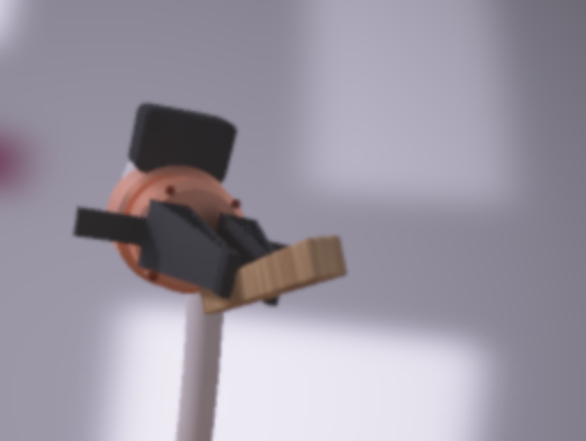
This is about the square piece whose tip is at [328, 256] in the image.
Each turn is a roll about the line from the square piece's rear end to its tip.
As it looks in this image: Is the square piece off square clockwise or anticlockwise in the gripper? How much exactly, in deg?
16 degrees anticlockwise
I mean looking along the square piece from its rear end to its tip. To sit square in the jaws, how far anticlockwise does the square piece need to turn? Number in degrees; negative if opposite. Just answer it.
16
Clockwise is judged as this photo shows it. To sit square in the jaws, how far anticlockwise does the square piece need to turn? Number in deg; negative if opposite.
-16
